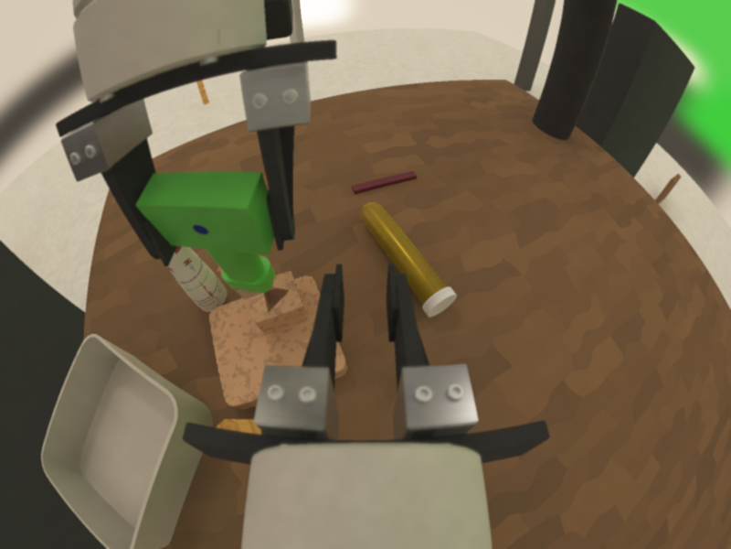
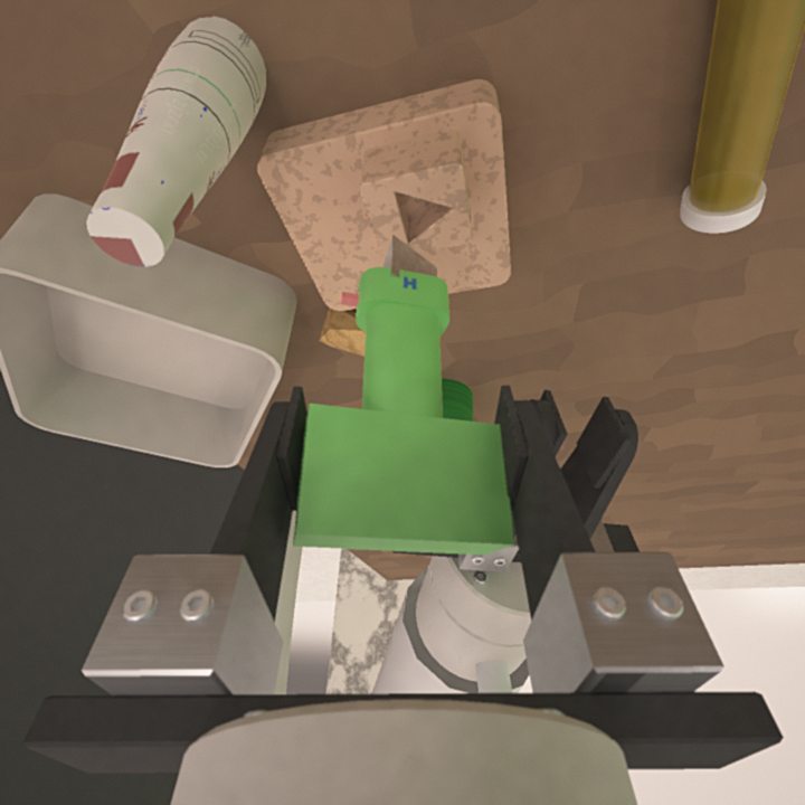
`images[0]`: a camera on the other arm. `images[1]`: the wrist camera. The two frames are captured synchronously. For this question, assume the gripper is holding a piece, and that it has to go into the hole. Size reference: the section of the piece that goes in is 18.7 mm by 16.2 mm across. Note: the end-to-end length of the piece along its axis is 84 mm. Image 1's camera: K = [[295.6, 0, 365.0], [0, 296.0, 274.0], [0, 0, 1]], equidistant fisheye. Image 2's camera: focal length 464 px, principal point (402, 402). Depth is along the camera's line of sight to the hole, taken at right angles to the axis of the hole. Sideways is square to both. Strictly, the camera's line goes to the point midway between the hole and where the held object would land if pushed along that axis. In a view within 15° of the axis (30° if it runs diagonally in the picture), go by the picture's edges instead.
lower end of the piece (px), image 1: (257, 286)
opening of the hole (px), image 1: (273, 295)
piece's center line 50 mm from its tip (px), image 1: (225, 240)
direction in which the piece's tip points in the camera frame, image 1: [-0.05, 0.42, 0.91]
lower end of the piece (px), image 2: (402, 259)
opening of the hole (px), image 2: (418, 216)
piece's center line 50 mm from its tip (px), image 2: (402, 408)
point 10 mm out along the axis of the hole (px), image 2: (418, 235)
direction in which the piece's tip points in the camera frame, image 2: [0.00, -0.89, 0.45]
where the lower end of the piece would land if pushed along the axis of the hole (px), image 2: (404, 223)
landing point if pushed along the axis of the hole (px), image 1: (266, 300)
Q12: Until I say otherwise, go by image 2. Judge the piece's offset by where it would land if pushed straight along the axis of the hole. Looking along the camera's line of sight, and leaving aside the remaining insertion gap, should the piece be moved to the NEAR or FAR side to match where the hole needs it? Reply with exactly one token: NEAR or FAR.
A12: NEAR
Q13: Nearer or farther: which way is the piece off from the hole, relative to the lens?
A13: Farther
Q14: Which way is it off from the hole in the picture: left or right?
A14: Left
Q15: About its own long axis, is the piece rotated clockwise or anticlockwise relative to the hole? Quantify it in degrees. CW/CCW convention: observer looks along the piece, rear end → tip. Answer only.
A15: clockwise, 28°
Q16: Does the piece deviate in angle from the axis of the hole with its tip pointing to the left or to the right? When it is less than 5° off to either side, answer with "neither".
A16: neither
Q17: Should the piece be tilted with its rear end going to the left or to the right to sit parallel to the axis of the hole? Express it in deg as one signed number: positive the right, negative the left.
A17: -2
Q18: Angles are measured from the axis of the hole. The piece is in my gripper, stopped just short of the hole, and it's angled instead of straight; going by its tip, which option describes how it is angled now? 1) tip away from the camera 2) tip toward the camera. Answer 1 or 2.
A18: 2
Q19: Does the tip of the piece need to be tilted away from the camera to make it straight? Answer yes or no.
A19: yes
